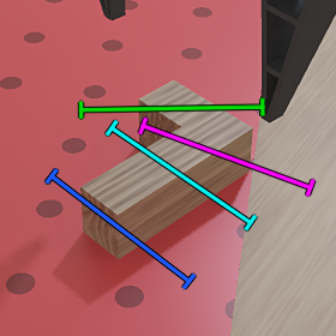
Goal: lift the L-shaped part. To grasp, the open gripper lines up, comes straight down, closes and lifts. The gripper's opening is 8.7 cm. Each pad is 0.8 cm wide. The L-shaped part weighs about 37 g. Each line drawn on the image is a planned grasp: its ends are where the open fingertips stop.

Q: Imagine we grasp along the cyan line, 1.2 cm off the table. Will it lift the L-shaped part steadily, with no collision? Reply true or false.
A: true
